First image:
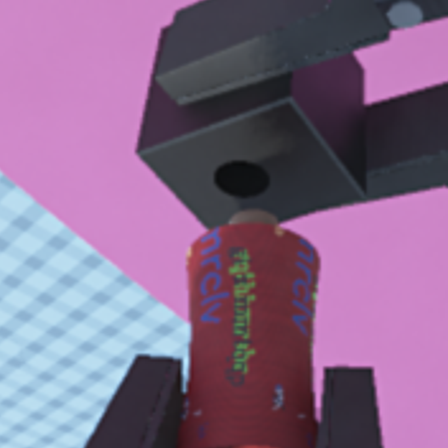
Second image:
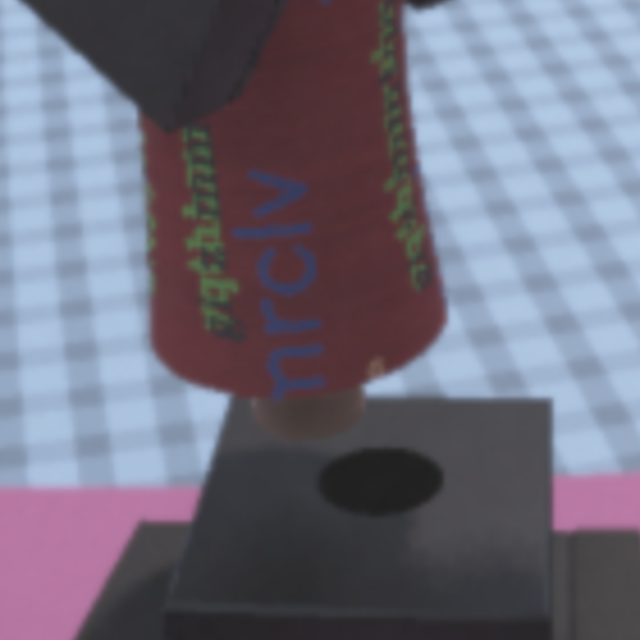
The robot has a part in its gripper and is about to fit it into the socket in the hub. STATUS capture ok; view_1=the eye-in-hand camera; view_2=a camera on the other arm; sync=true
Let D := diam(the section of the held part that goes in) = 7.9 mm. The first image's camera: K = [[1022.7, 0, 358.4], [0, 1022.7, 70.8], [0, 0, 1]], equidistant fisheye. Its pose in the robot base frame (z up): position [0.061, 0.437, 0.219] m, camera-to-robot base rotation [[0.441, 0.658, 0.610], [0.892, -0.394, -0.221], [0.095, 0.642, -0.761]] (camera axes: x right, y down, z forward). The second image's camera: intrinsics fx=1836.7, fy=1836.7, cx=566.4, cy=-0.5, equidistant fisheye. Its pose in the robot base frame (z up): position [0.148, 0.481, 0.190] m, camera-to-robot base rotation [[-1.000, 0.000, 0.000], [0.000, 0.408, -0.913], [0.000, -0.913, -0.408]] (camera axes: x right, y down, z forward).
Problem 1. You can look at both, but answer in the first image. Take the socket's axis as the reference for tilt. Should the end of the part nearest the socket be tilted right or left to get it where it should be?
right
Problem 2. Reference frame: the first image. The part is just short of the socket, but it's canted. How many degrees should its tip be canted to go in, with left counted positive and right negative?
-2°
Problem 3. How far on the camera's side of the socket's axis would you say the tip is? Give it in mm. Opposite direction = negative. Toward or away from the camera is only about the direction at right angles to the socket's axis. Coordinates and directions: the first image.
-3.9
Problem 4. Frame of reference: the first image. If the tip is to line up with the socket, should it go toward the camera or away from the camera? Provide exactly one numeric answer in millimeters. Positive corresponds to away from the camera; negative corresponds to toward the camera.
-3.9
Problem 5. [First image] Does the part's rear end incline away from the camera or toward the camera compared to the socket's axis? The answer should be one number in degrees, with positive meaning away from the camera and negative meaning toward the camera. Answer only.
2
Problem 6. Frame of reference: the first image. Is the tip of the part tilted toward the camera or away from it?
toward
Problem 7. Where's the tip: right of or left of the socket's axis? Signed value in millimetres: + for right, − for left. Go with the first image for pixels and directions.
2.6
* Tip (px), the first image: (254, 224)
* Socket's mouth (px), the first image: (241, 179)
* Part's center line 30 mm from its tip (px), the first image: (250, 395)
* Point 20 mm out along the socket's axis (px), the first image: (231, 283)
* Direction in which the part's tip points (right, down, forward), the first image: [-0.04, -0.70, 0.71]
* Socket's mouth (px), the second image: (380, 480)
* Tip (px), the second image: (310, 411)
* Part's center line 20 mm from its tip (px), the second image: (278, 149)
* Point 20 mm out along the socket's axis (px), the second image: (367, 226)
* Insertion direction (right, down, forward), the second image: [0.00, 0.95, 0.31]
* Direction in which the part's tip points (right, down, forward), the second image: [0.05, 0.94, 0.33]
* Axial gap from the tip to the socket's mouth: 5.6 mm
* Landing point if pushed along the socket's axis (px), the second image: (315, 478)
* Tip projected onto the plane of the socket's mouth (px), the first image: (256, 196)
